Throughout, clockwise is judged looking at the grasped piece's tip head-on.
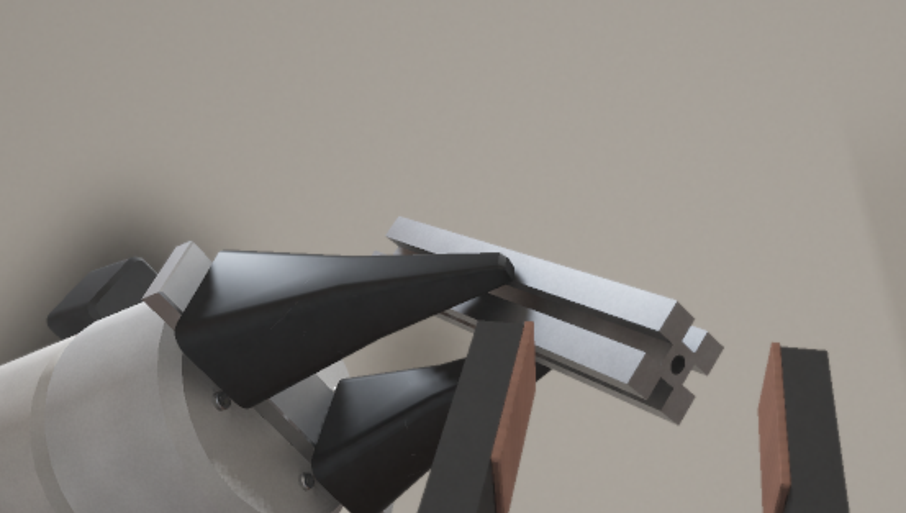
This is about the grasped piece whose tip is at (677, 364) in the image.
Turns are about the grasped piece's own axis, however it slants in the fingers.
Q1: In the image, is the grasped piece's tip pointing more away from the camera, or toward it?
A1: Toward
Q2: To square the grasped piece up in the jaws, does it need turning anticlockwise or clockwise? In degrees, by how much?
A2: Clockwise, 15.0°
